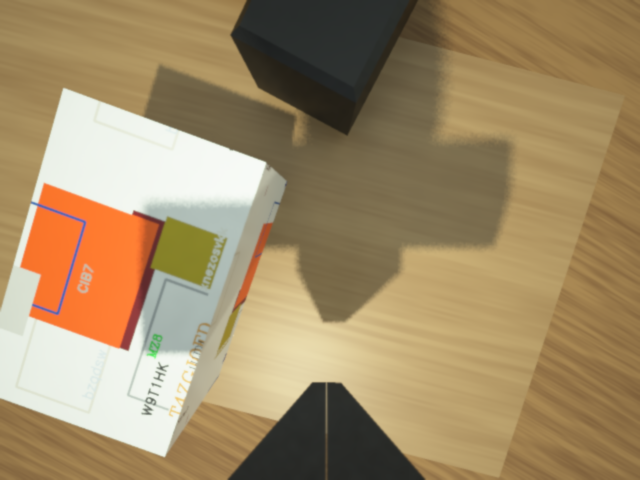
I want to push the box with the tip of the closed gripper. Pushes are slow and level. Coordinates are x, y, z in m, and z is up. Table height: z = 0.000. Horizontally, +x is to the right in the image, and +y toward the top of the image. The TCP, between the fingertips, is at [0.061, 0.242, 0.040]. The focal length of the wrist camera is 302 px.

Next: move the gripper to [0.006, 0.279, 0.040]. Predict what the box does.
It slides along with almost no turn.

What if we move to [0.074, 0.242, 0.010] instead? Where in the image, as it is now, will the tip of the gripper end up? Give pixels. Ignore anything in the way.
[352, 360]

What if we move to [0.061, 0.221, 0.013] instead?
[326, 404]
